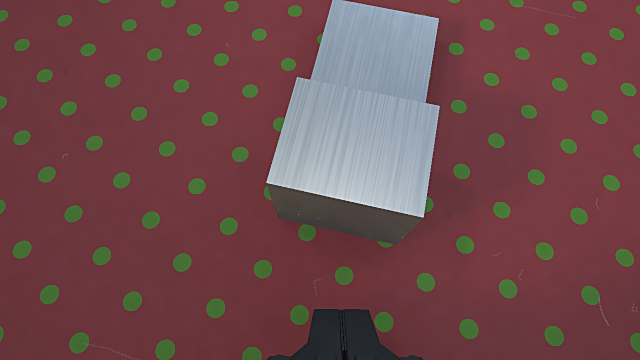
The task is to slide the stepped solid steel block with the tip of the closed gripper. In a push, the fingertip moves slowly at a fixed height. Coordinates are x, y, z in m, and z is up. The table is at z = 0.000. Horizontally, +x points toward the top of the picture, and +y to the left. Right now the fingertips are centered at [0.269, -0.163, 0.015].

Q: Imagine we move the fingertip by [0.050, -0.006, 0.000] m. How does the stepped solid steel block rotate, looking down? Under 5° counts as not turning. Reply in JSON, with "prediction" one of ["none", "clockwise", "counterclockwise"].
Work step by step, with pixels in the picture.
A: The push goes from [340, 325] to [351, 198].
In the picture, it goes mostly up.
The center of mass is at [358, 132].
The push's line passes through the center of mass.
Pushing up, through the center of mass, slides it with almost no turn.
Answer: {"prediction": "none"}

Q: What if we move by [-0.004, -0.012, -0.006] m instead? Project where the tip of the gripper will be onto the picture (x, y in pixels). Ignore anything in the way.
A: [371, 335]

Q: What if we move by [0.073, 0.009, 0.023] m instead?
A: [319, 125]
